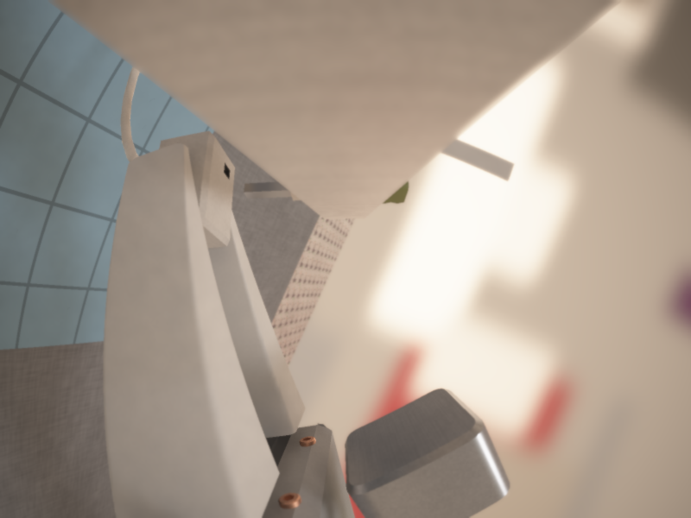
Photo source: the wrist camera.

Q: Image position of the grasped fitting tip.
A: [246, 191]

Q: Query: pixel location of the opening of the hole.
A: [227, 171]

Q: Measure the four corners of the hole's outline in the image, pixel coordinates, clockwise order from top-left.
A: [224, 162], [230, 170], [229, 180], [223, 172]

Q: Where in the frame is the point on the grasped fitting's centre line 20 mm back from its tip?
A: [319, 188]

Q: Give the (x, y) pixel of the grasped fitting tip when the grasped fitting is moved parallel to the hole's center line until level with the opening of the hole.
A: [228, 193]

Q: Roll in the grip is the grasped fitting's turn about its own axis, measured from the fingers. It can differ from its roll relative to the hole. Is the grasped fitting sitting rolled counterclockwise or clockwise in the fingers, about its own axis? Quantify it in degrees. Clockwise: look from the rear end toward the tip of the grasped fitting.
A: Can't tell exactly from this view: somewhere between 26 deg clockwise and 7 deg counterclockwise. A closer look or another angle would help.

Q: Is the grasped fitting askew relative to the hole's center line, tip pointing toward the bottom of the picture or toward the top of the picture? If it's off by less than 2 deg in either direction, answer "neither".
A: up

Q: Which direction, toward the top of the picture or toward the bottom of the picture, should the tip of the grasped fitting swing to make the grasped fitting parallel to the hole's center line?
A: down

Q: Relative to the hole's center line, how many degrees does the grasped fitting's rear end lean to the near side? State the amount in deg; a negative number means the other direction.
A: -1

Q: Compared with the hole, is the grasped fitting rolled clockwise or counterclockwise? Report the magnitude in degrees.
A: Unclear from this view: somewhere between 23 deg clockwise and 9 deg counterclockwise. I'd look again from closer, or from another side.

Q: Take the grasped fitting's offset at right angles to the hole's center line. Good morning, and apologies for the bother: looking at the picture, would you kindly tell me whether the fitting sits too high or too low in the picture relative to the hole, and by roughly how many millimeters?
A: Too low, by 6.1 mm

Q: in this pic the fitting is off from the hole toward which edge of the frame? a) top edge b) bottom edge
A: b
